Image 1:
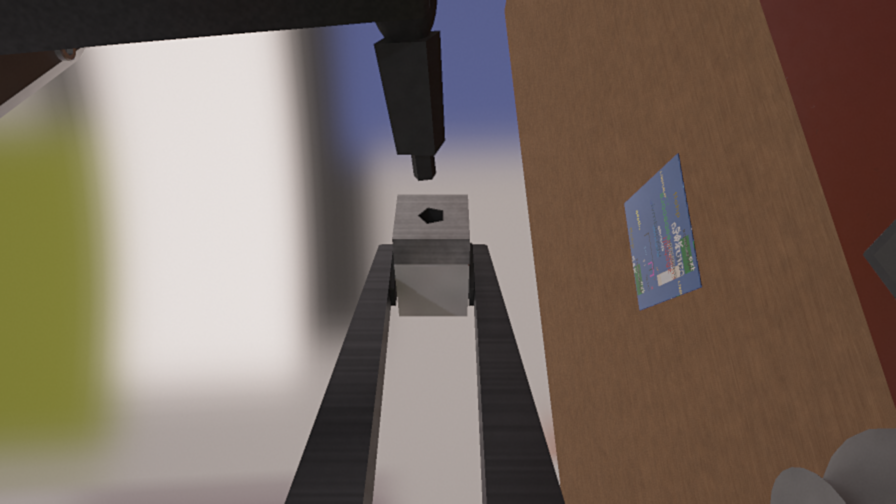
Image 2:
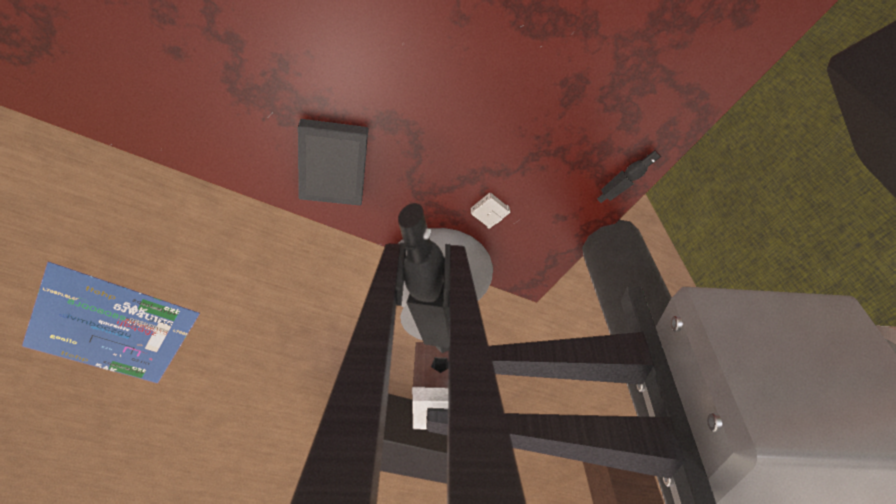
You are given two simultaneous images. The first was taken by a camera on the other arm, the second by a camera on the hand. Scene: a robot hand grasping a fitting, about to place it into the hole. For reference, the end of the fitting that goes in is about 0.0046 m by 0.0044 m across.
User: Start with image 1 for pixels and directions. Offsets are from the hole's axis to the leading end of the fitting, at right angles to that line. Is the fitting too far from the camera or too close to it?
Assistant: Too close to the camera, by 1 mm.
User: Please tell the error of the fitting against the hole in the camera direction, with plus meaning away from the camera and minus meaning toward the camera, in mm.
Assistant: -1 mm
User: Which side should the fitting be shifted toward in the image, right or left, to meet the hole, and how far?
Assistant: Right, 1 mm
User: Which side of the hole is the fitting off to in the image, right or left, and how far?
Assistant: Left, 1 mm
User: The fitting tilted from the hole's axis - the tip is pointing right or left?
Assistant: right
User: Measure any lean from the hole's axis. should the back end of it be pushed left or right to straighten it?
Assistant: right
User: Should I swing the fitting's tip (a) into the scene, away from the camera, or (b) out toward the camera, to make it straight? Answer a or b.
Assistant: a
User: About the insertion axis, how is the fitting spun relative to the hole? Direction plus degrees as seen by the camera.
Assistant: CW 14°
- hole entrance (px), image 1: [431, 215]
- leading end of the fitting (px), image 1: [425, 176]
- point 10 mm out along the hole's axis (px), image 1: [430, 176]
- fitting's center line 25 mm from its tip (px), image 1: [408, 45]
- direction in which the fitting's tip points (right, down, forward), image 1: [0.09, 0.84, 0.53]
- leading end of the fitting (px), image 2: [444, 346]
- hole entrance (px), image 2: [440, 364]
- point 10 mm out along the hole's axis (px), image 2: [441, 343]
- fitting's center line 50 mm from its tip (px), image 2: [412, 221]
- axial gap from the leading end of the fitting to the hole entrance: 10 mm
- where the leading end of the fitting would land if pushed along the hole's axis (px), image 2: [443, 367]
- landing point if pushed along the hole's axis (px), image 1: [426, 217]
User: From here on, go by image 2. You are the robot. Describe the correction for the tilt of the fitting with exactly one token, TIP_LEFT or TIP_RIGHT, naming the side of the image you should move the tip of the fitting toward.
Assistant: TIP_LEFT
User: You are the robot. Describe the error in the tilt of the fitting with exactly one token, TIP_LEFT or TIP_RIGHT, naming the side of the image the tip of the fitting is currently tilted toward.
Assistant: TIP_RIGHT
